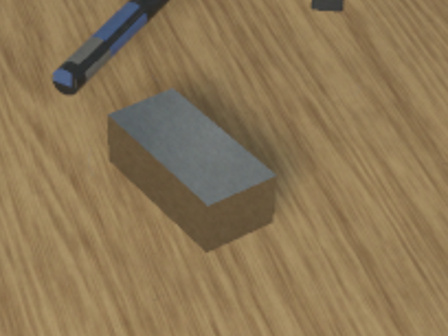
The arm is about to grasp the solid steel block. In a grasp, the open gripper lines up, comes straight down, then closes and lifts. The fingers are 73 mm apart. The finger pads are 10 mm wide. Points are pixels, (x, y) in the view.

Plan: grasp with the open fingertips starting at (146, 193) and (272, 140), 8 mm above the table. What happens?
It's held firmly, and lifts cleanly.
